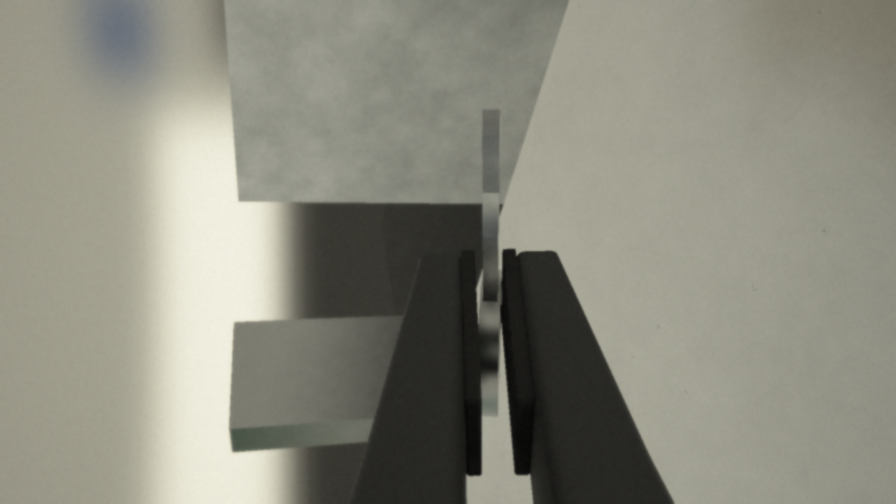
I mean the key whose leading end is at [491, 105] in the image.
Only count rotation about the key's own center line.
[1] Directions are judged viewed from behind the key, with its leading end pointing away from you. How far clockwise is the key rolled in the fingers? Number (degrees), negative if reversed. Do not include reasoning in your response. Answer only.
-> -5
